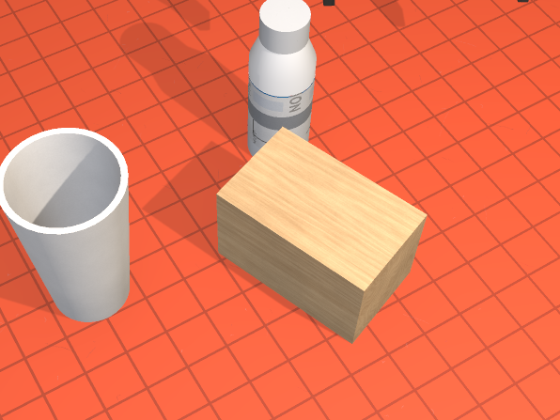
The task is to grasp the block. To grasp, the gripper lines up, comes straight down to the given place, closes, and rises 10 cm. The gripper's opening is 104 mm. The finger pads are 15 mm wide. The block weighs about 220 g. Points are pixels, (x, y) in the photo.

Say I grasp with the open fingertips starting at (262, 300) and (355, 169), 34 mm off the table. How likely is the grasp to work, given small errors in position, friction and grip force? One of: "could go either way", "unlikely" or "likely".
likely
